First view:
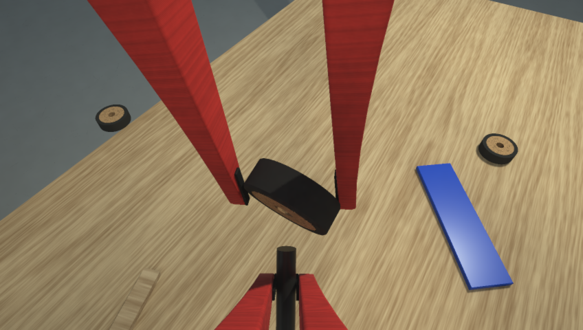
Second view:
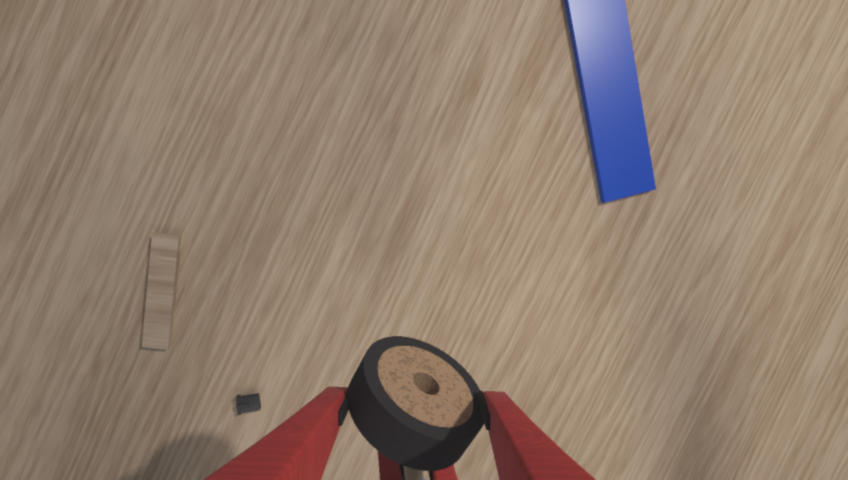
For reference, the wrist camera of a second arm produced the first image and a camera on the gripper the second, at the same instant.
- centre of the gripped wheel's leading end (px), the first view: (283, 211)
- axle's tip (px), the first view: (286, 248)
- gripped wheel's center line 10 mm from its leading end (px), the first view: (295, 190)
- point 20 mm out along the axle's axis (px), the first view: (286, 200)
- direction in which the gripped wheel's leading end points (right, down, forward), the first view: [-0.50, 0.83, -0.25]
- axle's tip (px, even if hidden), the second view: (412, 432)
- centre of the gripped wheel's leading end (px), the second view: (407, 413)
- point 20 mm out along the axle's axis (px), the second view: (411, 407)
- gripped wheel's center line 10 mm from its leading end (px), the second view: (422, 390)
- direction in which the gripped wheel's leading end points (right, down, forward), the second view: [-0.45, 0.82, 0.37]
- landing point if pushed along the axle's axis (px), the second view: (407, 432)
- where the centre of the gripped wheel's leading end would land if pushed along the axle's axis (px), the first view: (283, 248)
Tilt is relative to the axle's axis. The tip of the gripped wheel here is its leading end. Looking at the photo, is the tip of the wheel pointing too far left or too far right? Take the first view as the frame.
It's pointing too far left.
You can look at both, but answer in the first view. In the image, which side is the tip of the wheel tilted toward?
Left
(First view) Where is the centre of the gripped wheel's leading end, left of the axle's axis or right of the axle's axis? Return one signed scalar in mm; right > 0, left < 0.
-1.4
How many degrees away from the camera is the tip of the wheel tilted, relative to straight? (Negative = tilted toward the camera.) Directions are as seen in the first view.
-18°
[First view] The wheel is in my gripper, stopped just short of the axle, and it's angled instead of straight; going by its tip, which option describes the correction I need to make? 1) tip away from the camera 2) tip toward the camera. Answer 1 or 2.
1
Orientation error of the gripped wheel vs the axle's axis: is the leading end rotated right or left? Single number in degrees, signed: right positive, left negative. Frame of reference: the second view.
-27
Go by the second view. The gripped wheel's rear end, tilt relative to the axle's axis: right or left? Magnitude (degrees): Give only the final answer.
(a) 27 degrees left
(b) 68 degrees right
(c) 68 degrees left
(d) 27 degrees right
d
